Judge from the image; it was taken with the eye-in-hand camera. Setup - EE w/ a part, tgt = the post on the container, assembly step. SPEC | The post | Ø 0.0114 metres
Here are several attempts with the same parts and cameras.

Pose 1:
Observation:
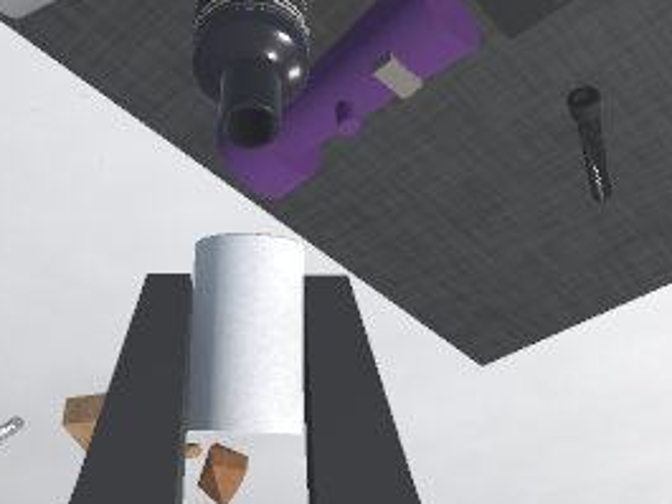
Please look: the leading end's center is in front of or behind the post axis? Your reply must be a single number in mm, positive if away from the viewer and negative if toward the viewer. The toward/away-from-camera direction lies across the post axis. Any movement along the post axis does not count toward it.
-2.6

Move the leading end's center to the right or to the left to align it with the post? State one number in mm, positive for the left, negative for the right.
0.1
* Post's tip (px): [249, 127]

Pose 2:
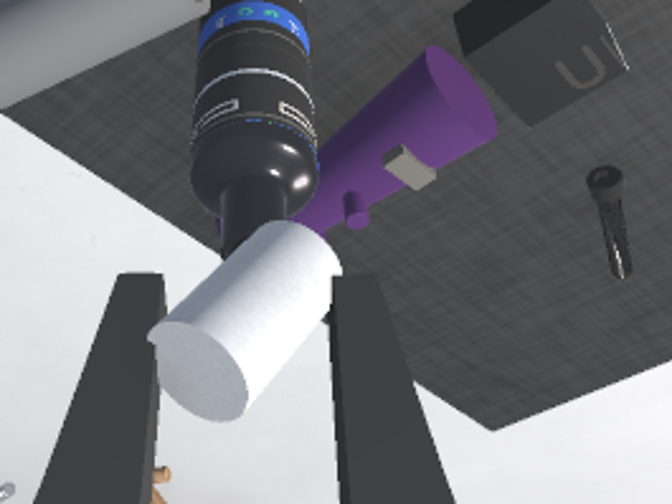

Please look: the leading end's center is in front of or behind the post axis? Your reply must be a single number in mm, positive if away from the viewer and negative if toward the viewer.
-2.7

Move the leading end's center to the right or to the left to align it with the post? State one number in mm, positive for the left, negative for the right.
6.9
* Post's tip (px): [254, 255]

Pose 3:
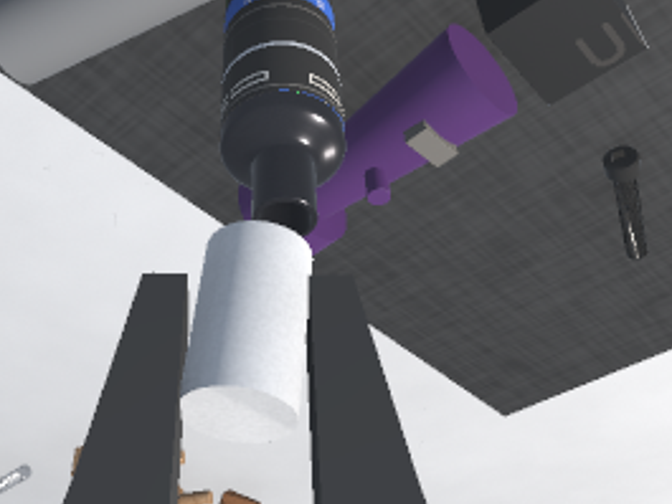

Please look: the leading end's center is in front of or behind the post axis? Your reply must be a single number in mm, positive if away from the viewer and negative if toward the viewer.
-3.5

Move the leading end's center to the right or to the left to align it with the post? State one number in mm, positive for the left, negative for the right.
-4.3
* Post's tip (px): [284, 220]

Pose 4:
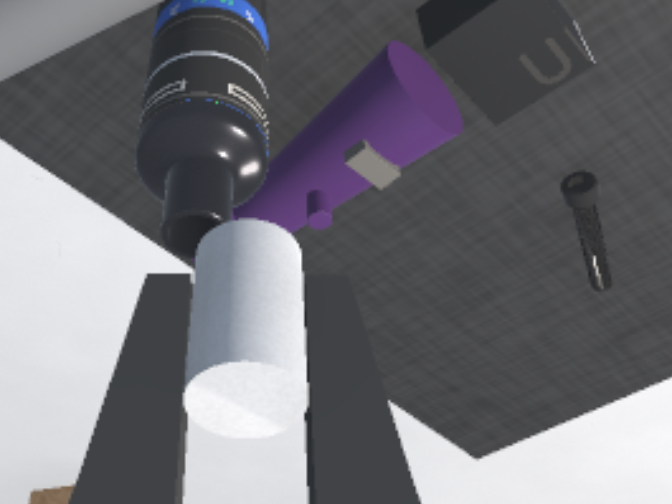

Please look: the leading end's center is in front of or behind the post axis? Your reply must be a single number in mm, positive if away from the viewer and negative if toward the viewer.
2.5

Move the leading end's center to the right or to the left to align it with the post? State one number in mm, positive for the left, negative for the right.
8.7
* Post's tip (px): [196, 235]

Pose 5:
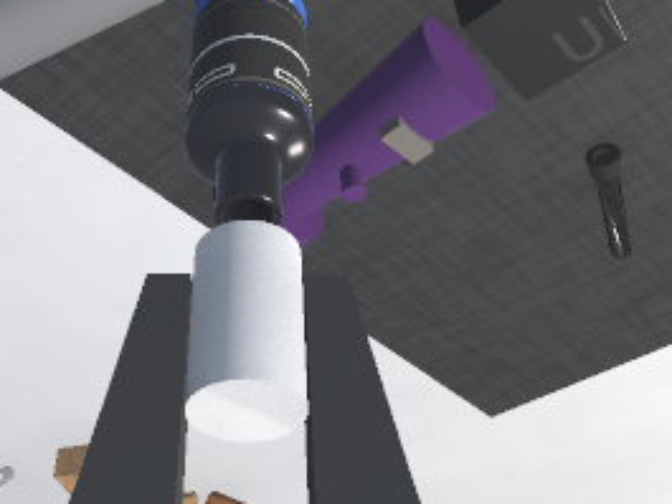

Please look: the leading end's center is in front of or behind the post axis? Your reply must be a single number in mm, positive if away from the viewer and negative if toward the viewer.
0.0

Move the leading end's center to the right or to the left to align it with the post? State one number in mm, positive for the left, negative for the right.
0.0
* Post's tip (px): [248, 218]

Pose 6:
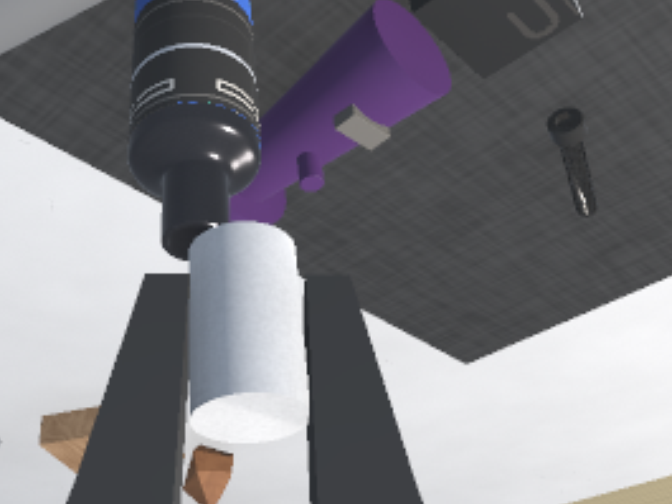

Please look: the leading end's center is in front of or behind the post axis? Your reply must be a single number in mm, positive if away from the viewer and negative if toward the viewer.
-1.8

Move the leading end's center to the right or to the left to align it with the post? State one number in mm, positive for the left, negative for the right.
7.4
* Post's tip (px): [196, 243]
